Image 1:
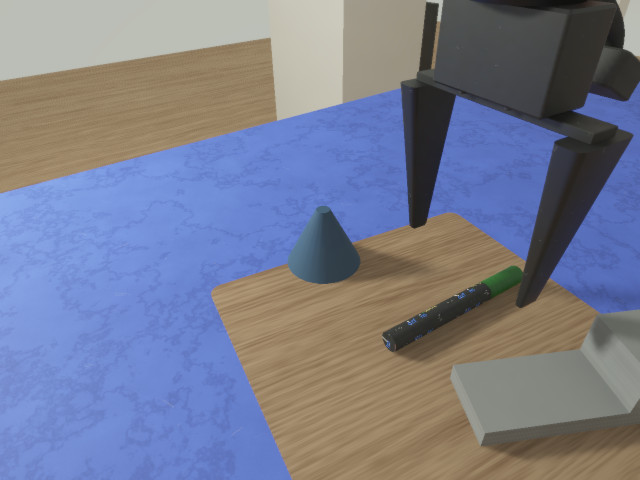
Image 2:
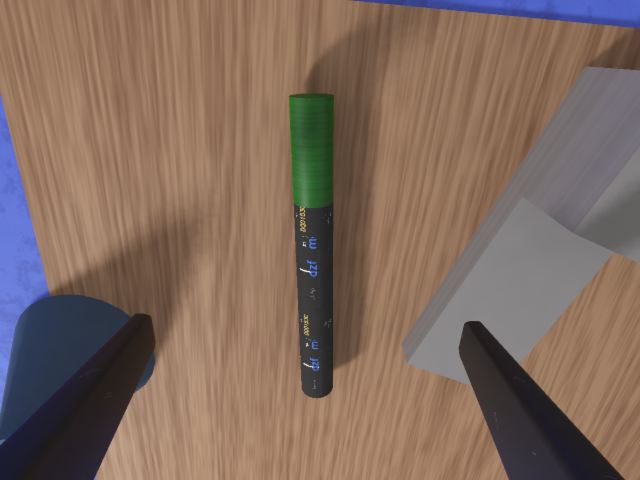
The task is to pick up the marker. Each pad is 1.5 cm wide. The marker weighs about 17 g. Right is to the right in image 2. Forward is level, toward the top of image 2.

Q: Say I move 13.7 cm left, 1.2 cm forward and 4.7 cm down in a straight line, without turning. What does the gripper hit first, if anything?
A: Nothing
